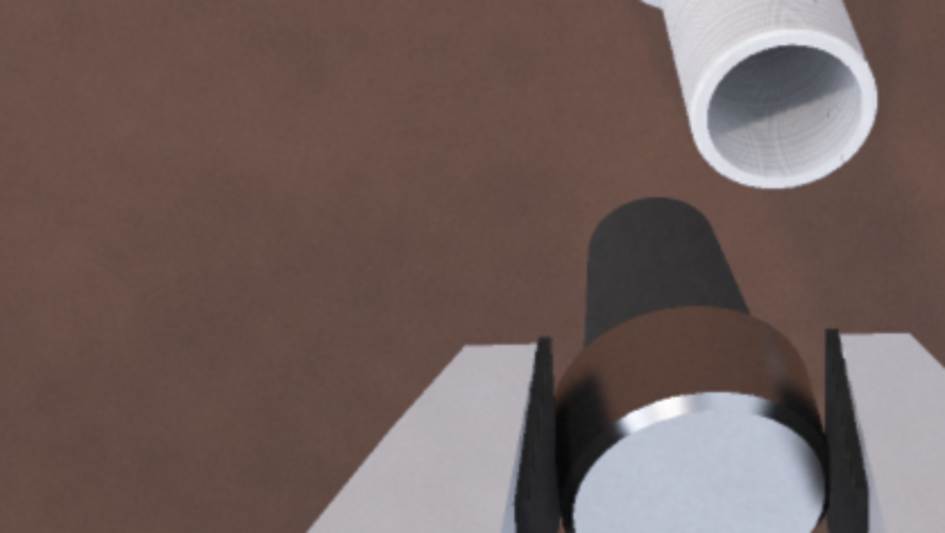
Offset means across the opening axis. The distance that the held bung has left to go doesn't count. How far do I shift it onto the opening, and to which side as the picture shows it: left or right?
16.7 mm to the right

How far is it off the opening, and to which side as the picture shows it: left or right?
16.7 mm to the left

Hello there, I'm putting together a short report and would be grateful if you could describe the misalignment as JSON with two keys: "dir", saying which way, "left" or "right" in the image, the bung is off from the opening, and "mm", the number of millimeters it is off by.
{"dir": "left", "mm": 16.7}
